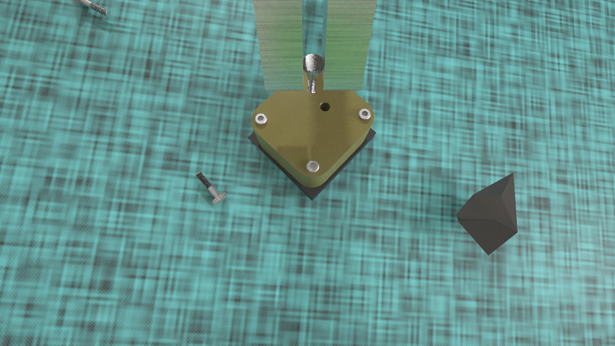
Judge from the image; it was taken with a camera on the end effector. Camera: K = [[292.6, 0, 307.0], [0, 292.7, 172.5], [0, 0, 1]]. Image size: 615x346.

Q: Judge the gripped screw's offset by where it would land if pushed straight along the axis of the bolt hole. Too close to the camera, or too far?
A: Too close.

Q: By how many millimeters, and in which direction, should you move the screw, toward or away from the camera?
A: 1.3 mm away from the camera

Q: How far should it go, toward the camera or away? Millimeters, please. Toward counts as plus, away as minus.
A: -1.3 mm

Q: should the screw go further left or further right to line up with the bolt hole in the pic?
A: further right
